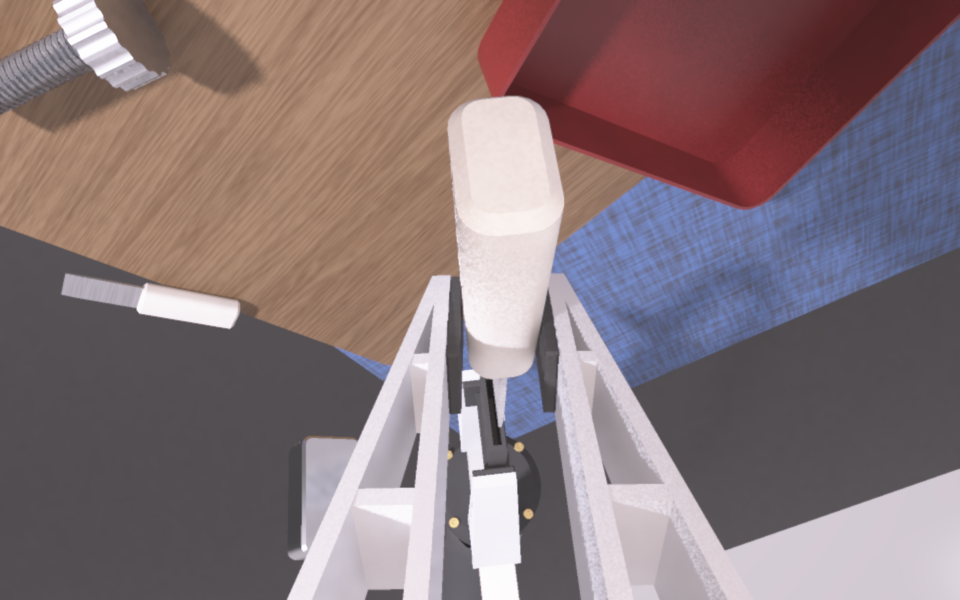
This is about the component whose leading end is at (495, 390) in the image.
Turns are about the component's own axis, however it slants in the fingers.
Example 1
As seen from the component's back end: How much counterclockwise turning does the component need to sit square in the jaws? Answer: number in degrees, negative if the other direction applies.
-6
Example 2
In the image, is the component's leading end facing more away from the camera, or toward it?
away
